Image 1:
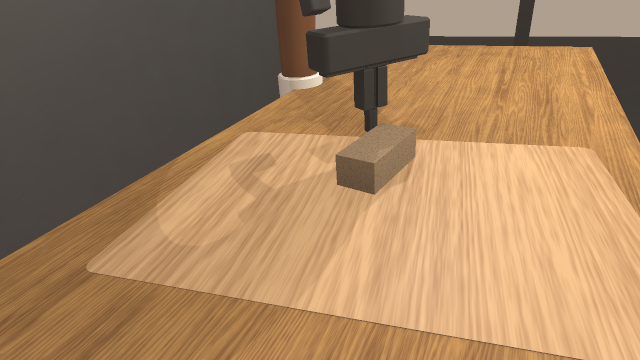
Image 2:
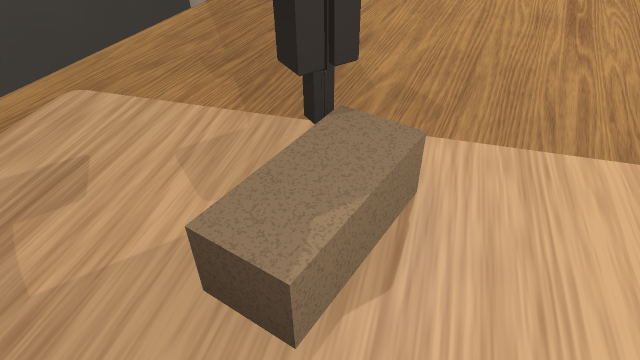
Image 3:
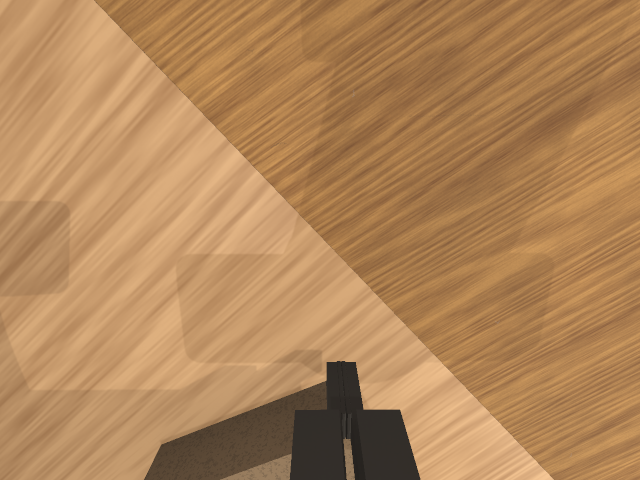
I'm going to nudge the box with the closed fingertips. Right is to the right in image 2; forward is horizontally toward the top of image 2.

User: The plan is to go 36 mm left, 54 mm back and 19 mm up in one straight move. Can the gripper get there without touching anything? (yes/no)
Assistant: yes
